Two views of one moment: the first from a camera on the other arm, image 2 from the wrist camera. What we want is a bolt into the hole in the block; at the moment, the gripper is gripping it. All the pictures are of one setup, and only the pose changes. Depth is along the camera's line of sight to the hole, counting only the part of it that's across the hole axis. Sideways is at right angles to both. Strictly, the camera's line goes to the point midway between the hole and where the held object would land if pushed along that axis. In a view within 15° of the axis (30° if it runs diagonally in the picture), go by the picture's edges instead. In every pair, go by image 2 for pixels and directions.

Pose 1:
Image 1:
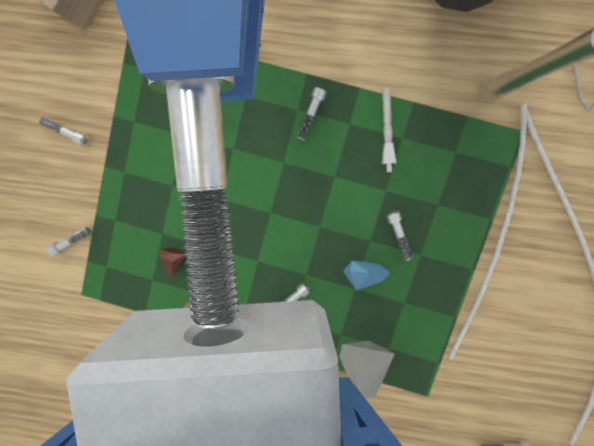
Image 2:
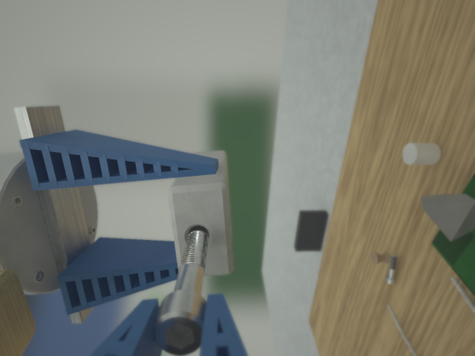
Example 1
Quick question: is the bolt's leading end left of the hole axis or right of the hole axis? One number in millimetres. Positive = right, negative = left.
0
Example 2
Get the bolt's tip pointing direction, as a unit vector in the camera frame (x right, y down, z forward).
[-0.03, -0.27, 0.96]

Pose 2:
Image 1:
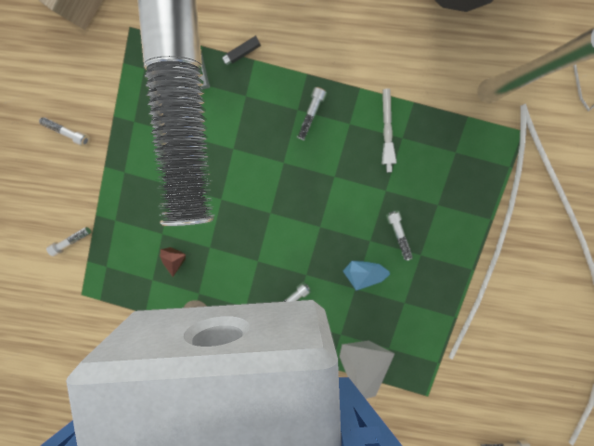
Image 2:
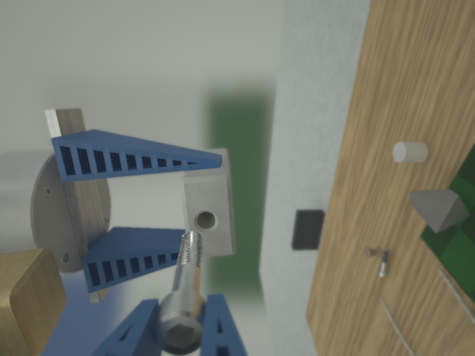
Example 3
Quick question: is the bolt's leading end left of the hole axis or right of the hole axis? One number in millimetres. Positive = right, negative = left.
-4
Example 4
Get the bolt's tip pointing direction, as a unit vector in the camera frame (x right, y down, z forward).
[-0.08, -0.26, 0.96]

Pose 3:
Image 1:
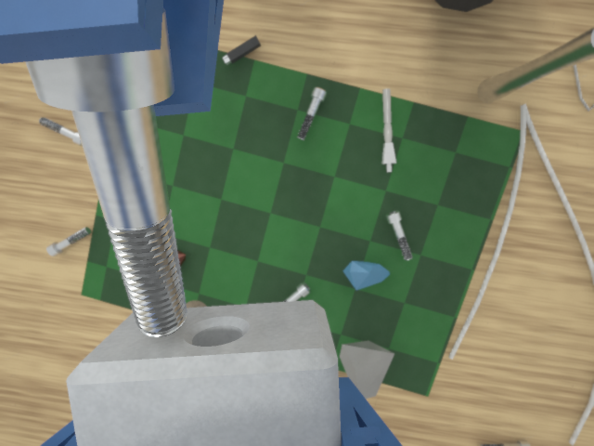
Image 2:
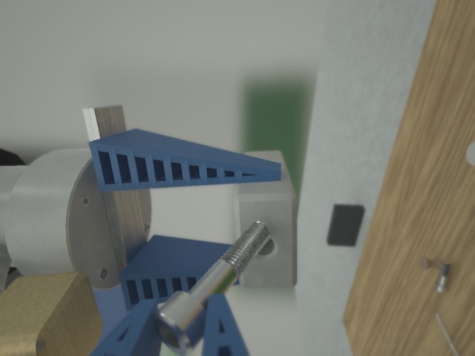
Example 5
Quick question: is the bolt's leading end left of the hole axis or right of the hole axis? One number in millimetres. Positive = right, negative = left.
0
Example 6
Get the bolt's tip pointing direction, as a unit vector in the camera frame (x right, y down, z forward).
[0.55, -0.40, 0.73]

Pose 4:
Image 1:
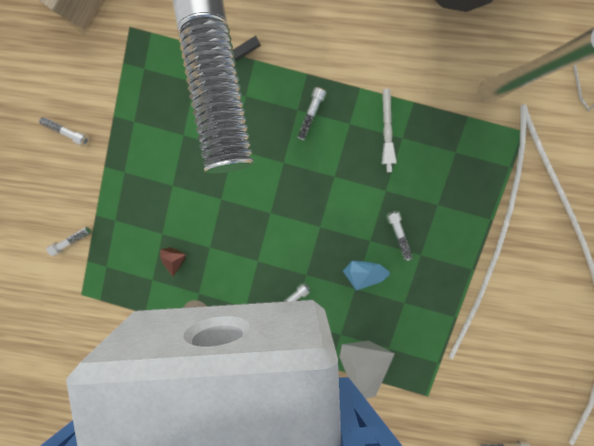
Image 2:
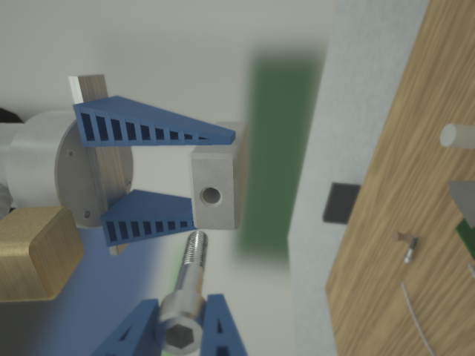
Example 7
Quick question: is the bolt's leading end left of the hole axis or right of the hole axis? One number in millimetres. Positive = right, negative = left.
1
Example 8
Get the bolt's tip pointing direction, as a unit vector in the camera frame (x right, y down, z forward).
[-0.03, -0.27, 0.96]
